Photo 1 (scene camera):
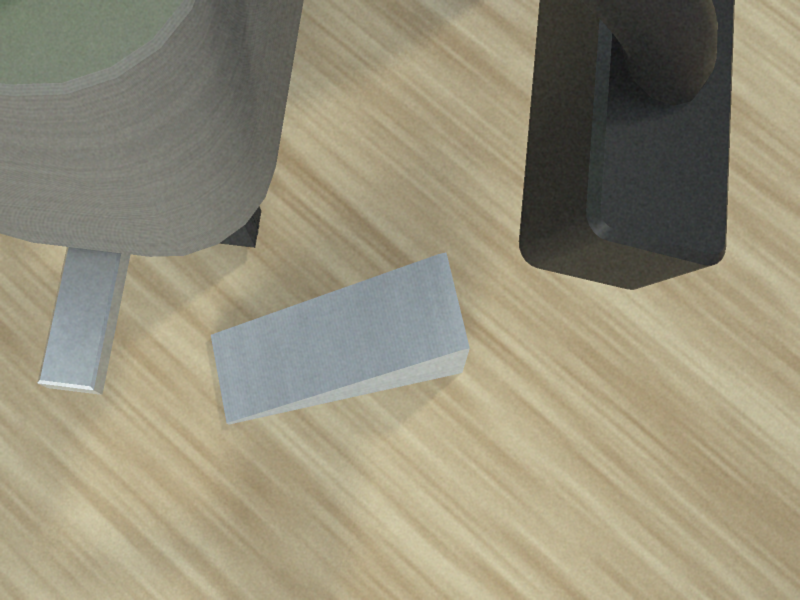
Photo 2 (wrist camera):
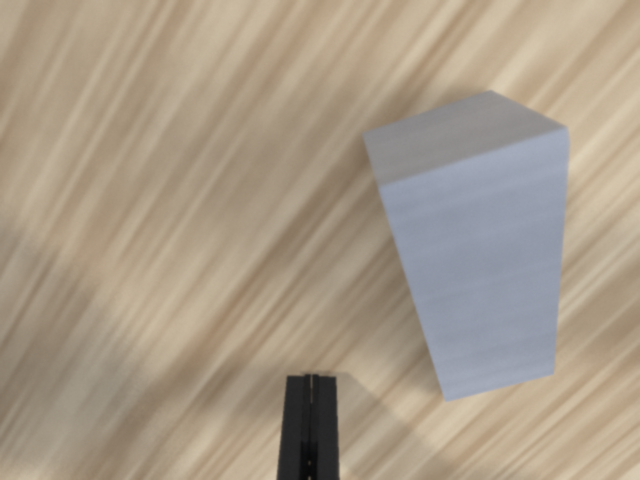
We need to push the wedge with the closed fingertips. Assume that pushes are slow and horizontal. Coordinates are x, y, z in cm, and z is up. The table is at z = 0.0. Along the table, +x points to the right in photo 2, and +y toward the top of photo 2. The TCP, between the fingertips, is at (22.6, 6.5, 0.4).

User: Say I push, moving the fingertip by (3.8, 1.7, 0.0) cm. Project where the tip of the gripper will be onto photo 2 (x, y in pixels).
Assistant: (490, 340)

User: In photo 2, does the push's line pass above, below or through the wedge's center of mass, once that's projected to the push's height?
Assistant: Below it

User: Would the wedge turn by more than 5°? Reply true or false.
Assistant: true
